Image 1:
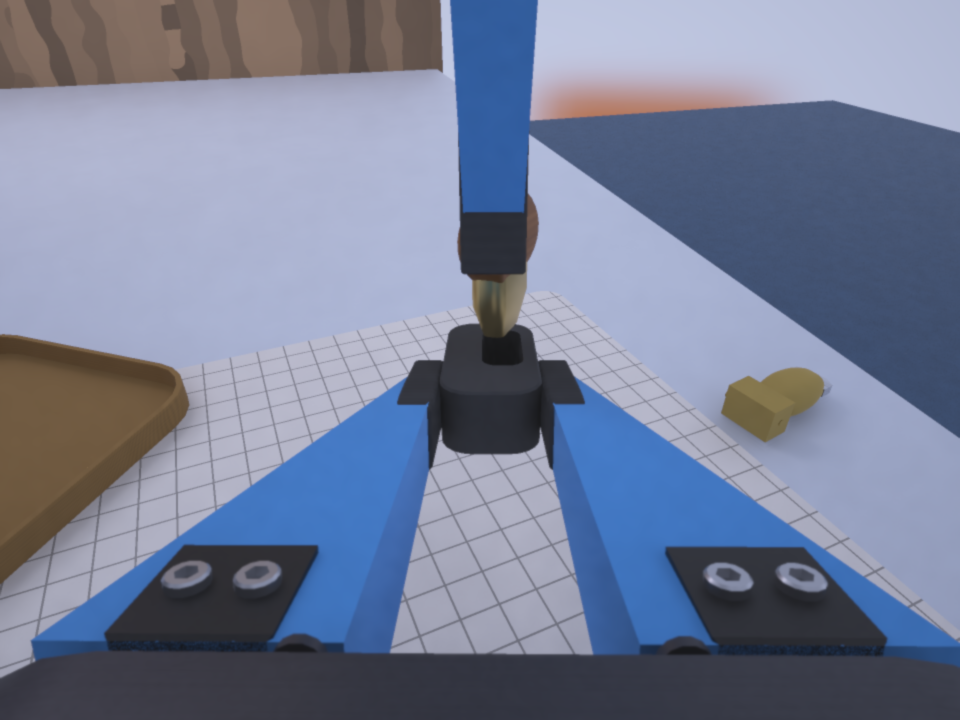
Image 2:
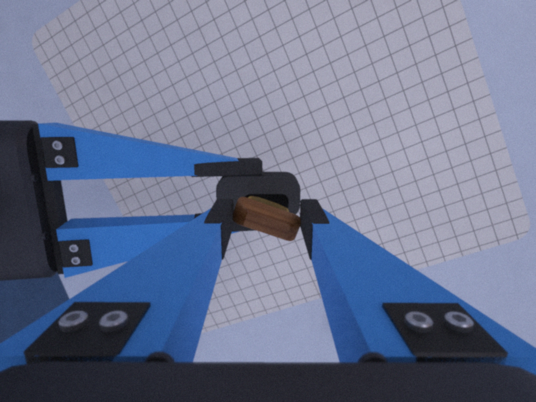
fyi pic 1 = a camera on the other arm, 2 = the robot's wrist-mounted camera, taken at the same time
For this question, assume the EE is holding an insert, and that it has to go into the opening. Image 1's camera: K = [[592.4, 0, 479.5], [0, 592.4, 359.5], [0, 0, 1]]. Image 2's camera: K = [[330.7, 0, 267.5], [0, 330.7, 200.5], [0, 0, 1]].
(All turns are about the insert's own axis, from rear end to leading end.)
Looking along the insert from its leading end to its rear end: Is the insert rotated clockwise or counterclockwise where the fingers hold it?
counterclockwise
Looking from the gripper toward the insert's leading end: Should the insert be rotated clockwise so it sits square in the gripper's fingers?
no
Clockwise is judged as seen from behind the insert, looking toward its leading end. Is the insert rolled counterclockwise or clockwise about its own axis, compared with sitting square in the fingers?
clockwise
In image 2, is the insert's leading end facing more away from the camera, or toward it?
away
